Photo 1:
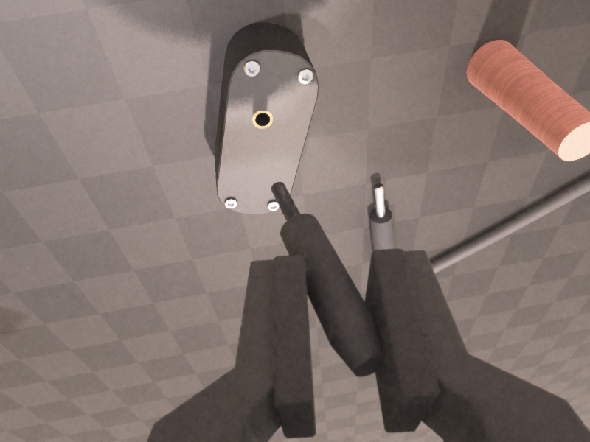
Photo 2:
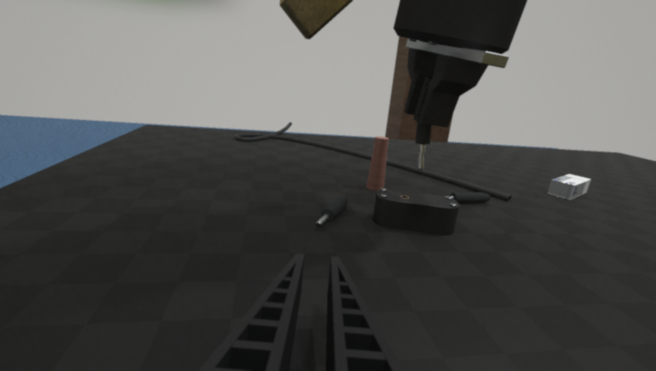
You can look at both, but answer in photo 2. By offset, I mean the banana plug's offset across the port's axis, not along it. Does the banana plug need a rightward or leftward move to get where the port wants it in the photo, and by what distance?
Leftward, 7.6 mm

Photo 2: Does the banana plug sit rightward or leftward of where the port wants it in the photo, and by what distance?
Rightward, 7.6 mm

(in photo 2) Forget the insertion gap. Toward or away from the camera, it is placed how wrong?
Too far away from the camera

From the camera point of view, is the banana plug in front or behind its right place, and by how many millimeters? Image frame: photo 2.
Behind, 4.2 mm

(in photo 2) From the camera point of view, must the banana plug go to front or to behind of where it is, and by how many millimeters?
To front, 4.2 mm

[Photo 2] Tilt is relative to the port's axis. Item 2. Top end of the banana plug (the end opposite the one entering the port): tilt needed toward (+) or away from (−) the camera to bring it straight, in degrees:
9°

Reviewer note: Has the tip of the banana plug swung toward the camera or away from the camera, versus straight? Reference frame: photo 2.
The tip has swung 9° toward the camera.

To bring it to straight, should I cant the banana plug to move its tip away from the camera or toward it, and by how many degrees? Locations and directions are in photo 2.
Tip away from the camera, 9°

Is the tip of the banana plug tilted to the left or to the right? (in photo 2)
The tip is tilted to the right.
